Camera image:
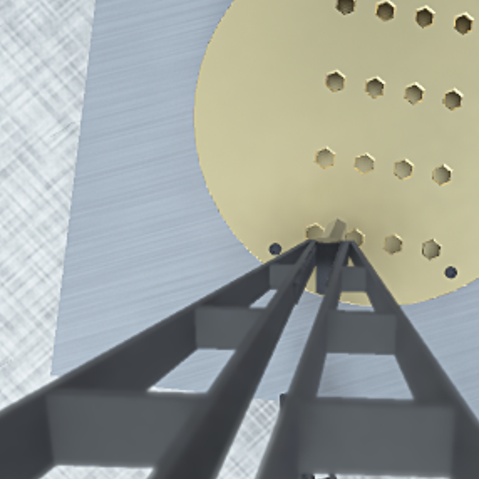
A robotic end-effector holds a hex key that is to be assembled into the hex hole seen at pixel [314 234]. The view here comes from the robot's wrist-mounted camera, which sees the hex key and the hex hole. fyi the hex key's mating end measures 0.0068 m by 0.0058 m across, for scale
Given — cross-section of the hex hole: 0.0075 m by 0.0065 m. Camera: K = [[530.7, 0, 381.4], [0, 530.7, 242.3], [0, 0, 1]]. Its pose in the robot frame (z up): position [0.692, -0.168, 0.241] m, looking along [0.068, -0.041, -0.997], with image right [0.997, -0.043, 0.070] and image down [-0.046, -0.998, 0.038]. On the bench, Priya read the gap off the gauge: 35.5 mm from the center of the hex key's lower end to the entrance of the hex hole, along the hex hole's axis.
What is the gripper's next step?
Tilt the hex key's rear end 4° right and 11° up in the image, pivoting on its leading end. Roll it 6° clockwise, as seen from its rear end. Move the hex key 9 mm left and 3 mm down in the image. Then push it straight in.

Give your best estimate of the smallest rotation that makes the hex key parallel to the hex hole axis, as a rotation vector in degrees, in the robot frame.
[-11, 5, 0]

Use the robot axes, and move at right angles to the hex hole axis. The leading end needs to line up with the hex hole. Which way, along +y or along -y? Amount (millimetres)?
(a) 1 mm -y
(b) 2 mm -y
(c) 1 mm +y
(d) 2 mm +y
b

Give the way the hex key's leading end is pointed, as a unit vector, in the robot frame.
[0.08, 0.19, -0.98]

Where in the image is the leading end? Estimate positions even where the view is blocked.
[337, 228]

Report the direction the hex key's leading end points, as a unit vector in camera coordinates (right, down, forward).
[0.01, -0.23, 0.97]

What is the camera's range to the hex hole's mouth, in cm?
20.9 cm

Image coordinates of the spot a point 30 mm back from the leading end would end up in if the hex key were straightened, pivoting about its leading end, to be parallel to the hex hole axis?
[336, 229]

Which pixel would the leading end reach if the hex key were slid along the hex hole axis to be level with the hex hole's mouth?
[338, 227]

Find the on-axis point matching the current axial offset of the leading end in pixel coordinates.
[308, 236]
